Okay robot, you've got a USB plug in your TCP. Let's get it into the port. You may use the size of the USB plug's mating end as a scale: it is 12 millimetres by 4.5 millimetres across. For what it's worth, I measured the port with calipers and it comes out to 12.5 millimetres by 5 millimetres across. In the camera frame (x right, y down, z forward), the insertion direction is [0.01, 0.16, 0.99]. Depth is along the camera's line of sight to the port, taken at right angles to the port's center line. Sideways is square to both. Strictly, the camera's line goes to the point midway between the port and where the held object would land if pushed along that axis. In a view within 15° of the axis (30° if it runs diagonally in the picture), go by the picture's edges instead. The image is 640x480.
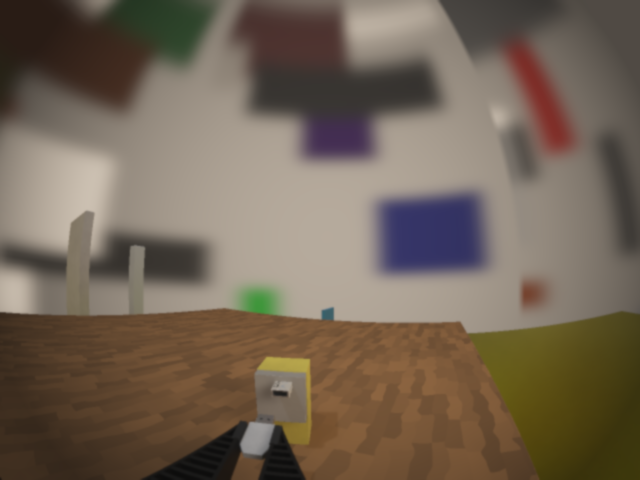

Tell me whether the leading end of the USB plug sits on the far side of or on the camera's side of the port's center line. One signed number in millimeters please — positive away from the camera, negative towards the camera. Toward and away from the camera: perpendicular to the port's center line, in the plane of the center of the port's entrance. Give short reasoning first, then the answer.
Tip at (266, 416), port at (280, 393)
Gap along the axis ≈ 35.2 mm
Pushed straight in, it lands at (276, 396)
Its miss has a component of 4.0 px away from the camera
Scale that way ≈ 0.98 px/mm
Offset = 4.0 / 0.98 = 4.1 mm
=> +4.1
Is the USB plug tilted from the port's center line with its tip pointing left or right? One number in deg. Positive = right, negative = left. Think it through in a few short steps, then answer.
Tip at (266, 416)
30 mm back along its center line: (257, 443)
If it were straight, that would be at (256, 439)
The difference has a component of 2.9 px right
At about 1.64 px/mm, that's 2.9 / 1.64 = 1.8 mm
Its rear end leans asin(1.8 / 30) = 3° that way, so its tip points left
=> -3
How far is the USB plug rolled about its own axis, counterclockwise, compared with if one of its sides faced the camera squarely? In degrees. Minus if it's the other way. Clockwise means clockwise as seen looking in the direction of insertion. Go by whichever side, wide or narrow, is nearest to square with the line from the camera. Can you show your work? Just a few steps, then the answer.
Across its tip, its midline runs from (258, 415) to (275, 417)
Square to the camera, that would run from (258, 413) to (274, 419)
So it's rolled about 20° counterclockwise
=> +20
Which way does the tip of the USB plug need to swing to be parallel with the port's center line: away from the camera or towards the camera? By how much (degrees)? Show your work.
Tip at (266, 416)
30 mm back along its center line: (257, 443)
If it were straight, that would be at (256, 439)
The difference has a component of 3.9 px away from the camera
At about 1.1 px/mm, that's 3.9 / 1.1 = 3.5 mm
Its rear end leans asin(3.5 / 30) = 7° that way, so its tip points towards the camera
=> away, 7°
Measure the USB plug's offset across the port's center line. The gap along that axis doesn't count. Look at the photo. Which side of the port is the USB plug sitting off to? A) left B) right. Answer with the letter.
A
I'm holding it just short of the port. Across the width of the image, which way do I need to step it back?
To the right.
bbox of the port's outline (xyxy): [272, 390, 287, 396]
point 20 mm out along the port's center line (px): (275, 404)
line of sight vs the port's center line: 29°
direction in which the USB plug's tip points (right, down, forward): [0.01, 0.02, 1.00]
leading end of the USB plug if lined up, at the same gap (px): (271, 413)
